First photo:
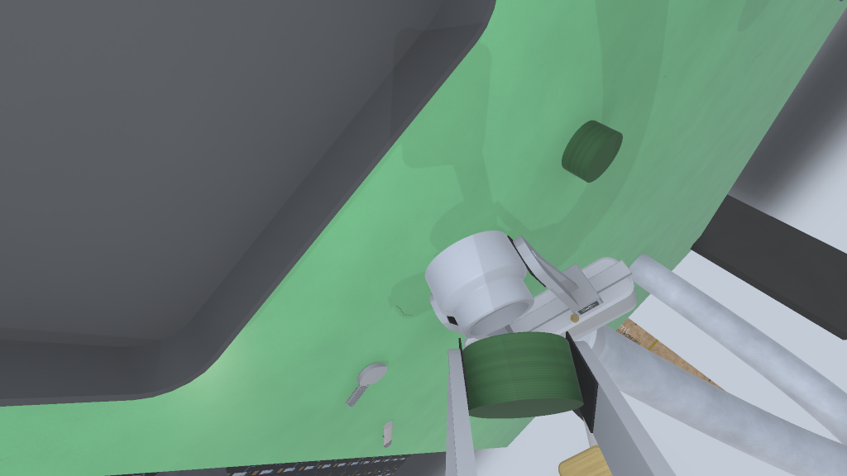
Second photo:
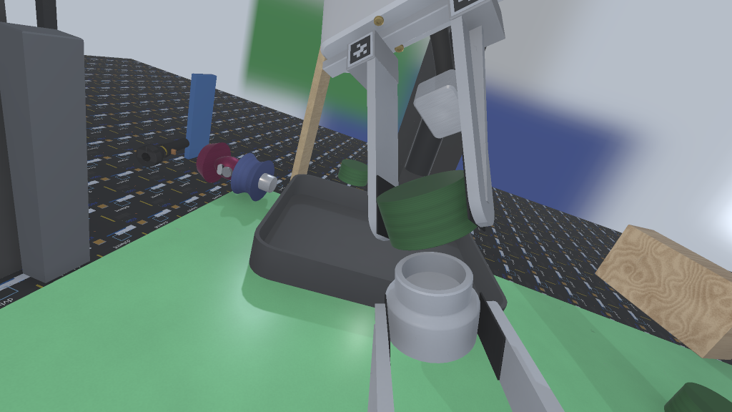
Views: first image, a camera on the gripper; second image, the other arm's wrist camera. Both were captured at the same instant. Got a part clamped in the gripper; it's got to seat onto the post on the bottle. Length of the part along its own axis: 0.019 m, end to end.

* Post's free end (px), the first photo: (499, 319)
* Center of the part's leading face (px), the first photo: (514, 349)
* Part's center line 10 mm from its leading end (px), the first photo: (519, 379)
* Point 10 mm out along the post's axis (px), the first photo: (512, 343)
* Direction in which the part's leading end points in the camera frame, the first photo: [-0.04, -0.84, 0.54]
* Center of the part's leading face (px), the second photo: (434, 230)
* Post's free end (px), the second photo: (433, 270)
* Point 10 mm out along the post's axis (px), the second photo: (434, 248)
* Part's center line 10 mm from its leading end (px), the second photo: (427, 207)
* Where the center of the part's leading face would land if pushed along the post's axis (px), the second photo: (432, 259)
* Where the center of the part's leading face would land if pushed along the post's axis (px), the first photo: (495, 315)
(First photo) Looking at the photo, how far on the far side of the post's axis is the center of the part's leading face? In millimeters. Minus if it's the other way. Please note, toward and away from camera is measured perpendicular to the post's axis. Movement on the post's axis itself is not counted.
-8
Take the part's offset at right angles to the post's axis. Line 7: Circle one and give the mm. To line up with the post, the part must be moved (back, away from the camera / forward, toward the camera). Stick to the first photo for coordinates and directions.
Back, away from the camera, 8 mm
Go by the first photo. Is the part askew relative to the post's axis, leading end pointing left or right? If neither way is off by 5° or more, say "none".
Right
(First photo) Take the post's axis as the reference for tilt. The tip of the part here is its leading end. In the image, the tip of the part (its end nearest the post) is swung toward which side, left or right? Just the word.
right
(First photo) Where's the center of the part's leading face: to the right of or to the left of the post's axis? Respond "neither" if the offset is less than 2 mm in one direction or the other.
neither
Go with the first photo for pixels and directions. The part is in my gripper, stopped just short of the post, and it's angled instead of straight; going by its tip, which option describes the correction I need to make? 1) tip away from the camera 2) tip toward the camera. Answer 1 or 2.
2
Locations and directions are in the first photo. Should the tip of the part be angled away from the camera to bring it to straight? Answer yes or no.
no
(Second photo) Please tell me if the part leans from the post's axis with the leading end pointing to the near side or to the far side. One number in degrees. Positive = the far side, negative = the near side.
-8
